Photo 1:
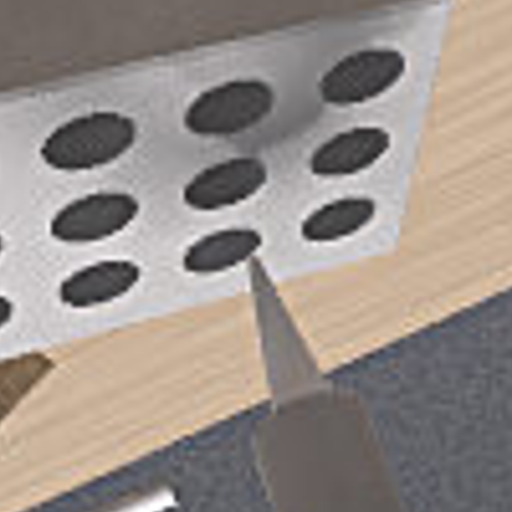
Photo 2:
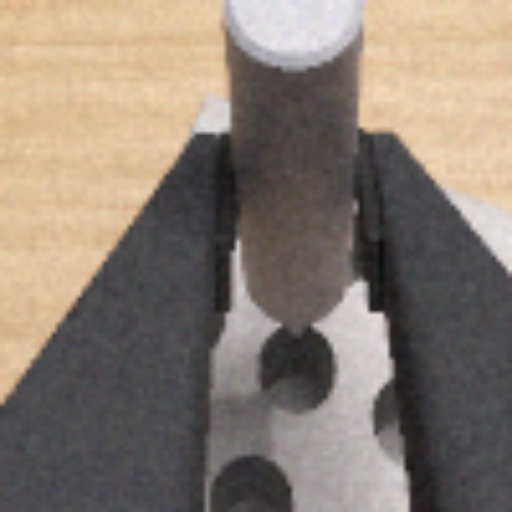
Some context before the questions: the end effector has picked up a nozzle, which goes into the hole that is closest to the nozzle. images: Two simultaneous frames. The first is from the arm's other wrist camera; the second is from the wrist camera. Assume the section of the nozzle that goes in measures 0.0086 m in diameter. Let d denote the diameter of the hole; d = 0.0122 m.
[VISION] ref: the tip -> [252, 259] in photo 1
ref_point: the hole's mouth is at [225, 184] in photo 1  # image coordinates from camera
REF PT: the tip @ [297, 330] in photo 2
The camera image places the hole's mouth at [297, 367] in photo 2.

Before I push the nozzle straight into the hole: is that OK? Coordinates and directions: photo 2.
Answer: No. Move the nozzle 1.3 mm towards the camera. Then slide it straight in.
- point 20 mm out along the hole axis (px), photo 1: [268, 311]
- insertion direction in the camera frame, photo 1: [-0.33, -0.70, 0.63]
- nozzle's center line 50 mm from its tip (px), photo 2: [295, 178]
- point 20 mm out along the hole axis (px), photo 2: [296, 318]
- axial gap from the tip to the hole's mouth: 11.5 mm
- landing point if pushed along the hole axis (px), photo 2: [297, 357]
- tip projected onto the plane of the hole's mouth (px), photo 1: [228, 188]
